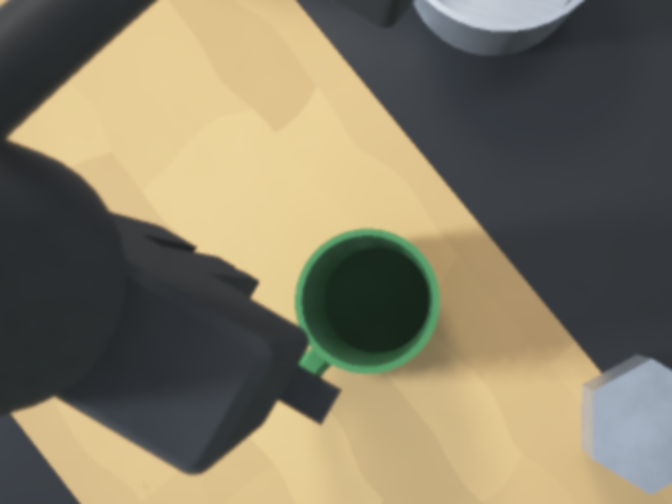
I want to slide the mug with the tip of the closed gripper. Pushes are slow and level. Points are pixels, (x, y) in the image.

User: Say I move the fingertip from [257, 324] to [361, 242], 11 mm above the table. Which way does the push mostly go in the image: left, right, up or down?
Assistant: right

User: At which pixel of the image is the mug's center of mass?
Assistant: [366, 308]

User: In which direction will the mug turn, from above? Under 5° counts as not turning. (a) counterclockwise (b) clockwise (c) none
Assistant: b
